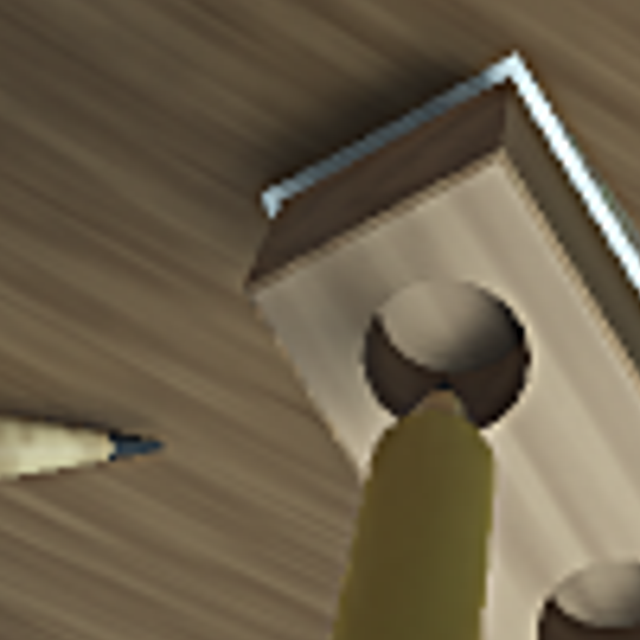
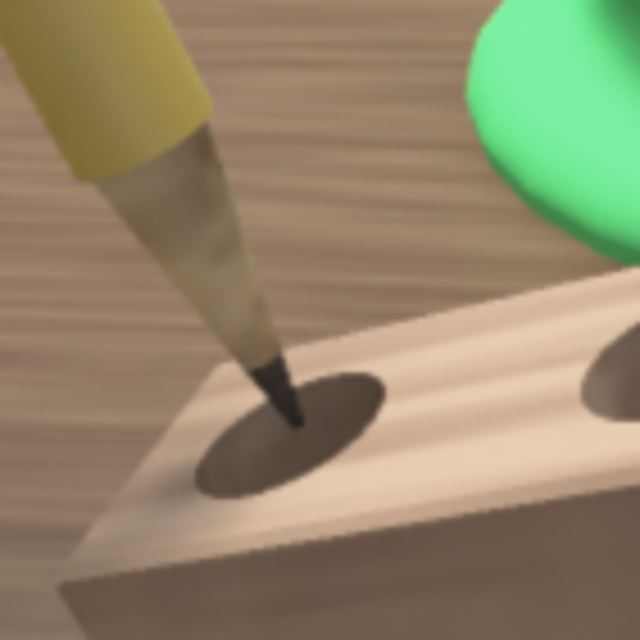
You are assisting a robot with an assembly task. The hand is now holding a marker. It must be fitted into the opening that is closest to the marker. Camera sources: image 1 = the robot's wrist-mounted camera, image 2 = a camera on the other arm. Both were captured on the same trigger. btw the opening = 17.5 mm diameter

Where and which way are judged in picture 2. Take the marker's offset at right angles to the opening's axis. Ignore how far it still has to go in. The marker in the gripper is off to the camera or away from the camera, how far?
To the camera, 2.5 mm.
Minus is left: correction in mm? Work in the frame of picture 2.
-0.9 mm
